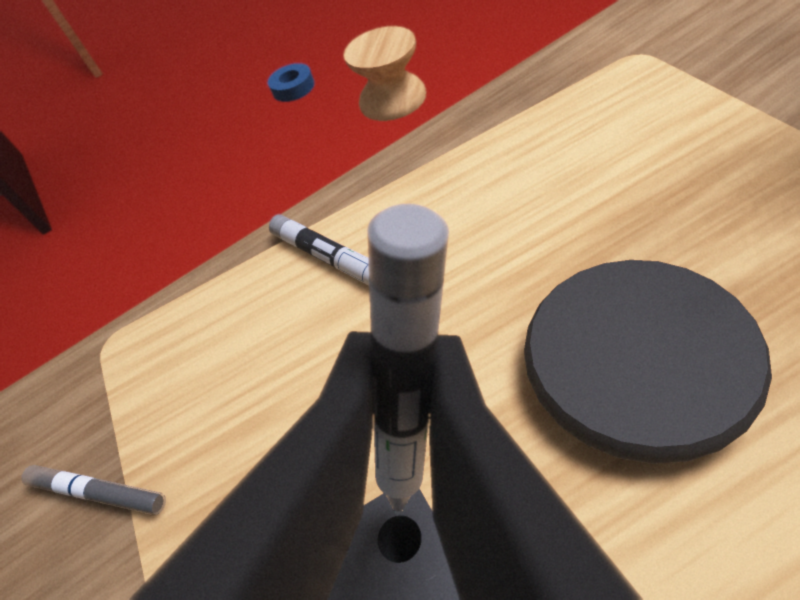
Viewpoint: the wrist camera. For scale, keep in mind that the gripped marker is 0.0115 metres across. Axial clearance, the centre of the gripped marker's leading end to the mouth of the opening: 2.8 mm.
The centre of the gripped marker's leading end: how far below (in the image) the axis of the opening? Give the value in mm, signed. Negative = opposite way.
-6
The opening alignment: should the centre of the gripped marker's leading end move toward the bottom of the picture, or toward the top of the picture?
Down
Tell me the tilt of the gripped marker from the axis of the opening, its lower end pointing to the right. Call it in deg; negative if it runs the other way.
-13
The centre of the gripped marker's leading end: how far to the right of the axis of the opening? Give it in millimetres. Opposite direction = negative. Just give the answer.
0
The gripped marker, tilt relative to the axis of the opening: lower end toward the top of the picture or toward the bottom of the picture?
Down
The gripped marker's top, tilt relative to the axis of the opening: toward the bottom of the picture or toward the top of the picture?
Up
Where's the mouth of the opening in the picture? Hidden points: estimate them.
[399, 538]
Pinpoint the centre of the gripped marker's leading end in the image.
[397, 513]
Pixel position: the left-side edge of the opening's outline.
[377, 539]
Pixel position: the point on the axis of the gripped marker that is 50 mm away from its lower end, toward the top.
[401, 415]
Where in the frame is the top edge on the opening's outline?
[399, 515]
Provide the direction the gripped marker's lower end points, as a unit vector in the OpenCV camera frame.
[-0.01, 0.68, 0.73]
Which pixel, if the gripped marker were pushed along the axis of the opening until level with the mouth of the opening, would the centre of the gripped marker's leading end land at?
[399, 516]
